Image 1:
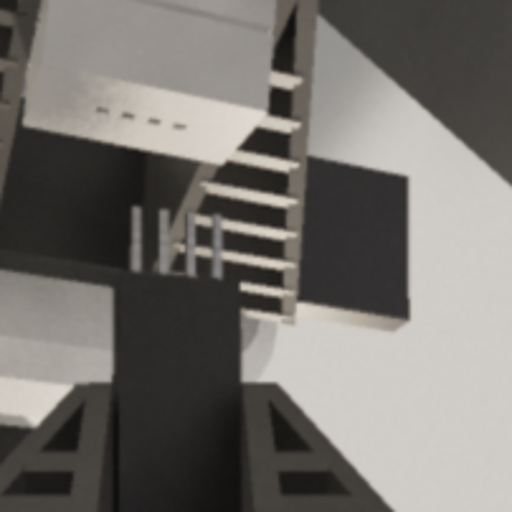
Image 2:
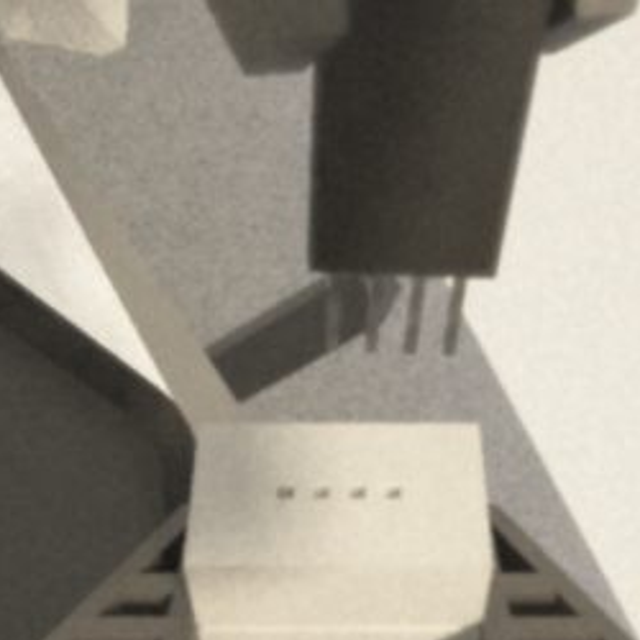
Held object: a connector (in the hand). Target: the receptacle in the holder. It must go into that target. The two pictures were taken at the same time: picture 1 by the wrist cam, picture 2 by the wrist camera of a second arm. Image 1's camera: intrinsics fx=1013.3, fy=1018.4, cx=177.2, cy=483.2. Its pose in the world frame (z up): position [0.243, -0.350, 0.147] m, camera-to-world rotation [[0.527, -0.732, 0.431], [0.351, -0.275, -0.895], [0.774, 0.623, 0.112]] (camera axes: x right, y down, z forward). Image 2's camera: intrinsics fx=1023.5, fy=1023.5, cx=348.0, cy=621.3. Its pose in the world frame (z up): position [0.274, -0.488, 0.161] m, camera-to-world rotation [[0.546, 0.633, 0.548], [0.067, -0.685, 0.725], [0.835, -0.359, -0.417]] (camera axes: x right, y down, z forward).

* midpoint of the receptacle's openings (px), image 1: (140, 119)
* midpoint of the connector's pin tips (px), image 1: (176, 213)
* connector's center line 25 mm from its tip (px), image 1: (176, 482)
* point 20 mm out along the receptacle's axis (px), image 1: (122, 324)
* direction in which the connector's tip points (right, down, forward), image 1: [0.00, -0.99, 0.15]
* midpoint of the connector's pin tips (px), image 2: (390, 350)
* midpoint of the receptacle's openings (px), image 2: (338, 490)
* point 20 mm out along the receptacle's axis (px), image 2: (335, 250)
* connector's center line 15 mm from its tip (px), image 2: (416, 119)
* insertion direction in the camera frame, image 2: [0.00, 0.55, 0.83]
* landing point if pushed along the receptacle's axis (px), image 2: (385, 453)
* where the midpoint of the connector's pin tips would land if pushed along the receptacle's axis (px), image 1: (185, 110)
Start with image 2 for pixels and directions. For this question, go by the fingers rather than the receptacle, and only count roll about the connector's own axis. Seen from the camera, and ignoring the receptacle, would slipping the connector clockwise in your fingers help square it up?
No
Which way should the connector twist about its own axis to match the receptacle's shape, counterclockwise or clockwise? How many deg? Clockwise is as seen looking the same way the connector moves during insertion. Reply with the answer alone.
clockwise, 2 degrees
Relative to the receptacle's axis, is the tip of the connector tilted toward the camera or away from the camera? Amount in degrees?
toward, 5 degrees
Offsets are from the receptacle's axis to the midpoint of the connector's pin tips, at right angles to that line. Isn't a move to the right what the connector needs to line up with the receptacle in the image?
No
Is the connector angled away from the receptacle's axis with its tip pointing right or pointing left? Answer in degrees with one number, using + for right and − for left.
-3
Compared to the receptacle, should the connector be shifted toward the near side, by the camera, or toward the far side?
Toward the near side, 3.6 mm.
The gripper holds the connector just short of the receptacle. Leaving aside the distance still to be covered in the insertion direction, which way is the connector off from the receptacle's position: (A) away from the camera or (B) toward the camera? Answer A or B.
A
